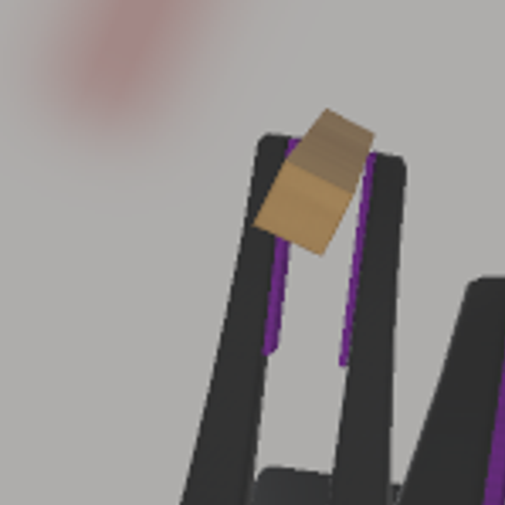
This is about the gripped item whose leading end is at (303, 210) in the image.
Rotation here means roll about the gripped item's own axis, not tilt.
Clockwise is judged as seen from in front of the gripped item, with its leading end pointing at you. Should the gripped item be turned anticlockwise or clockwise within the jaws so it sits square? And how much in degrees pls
anticlockwise, 18.6°

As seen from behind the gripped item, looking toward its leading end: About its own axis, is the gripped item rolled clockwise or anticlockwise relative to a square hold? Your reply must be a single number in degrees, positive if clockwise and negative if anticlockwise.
-18.6
